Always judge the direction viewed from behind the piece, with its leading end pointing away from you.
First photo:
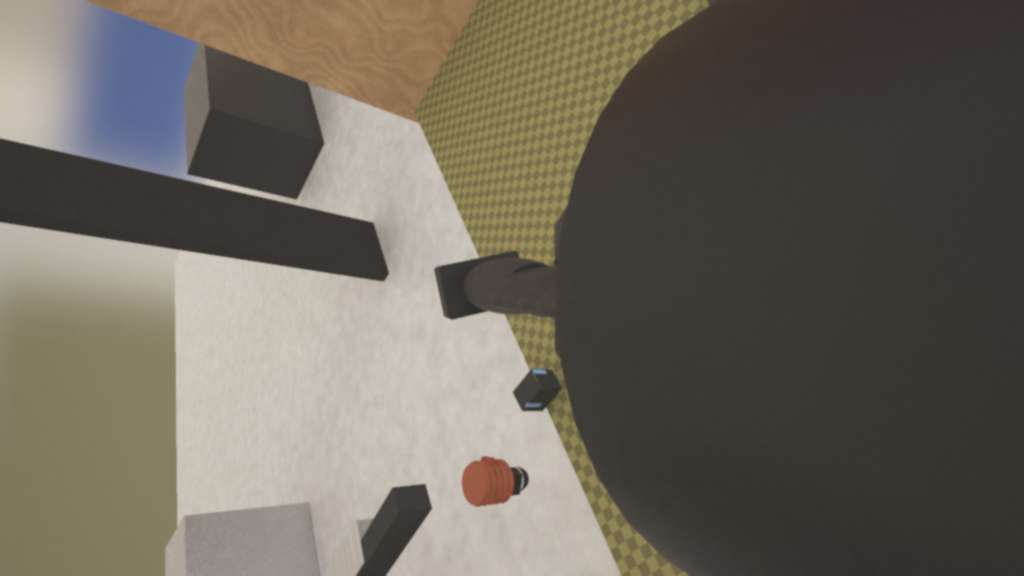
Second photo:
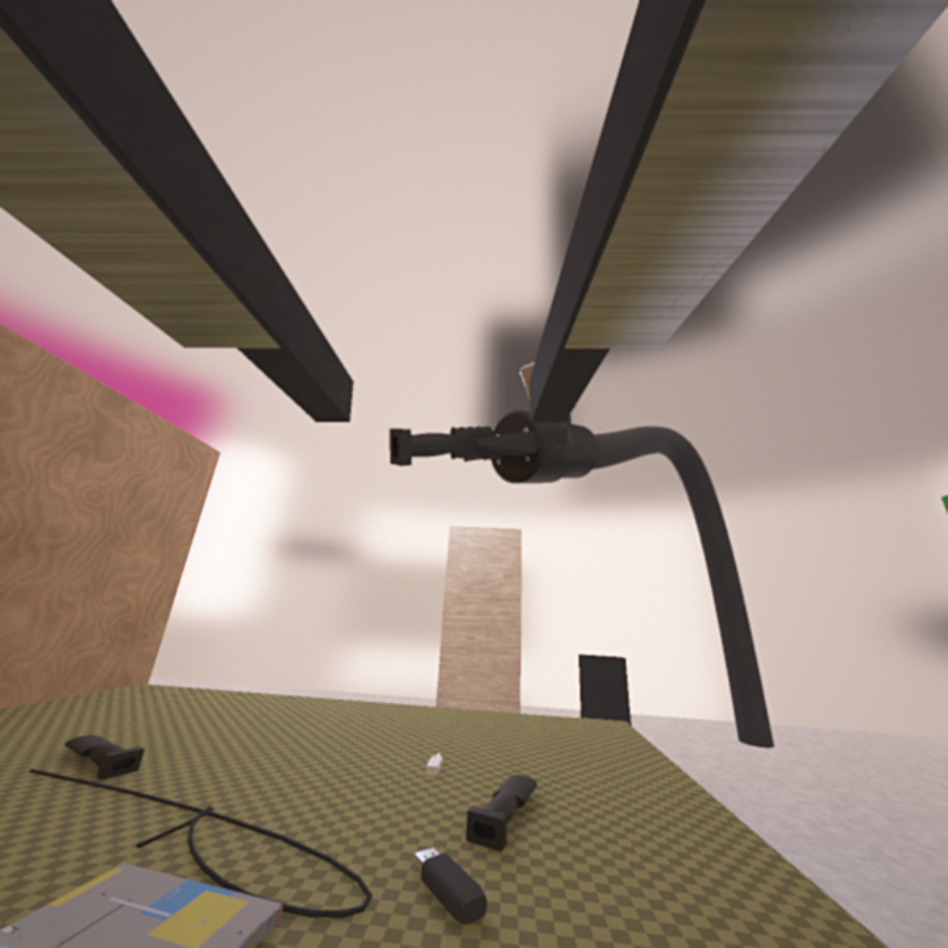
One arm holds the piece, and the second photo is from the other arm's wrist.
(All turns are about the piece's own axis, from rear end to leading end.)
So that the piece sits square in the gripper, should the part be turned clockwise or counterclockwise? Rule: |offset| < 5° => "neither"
clockwise

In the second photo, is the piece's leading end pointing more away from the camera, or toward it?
toward

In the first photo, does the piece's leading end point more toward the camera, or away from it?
away
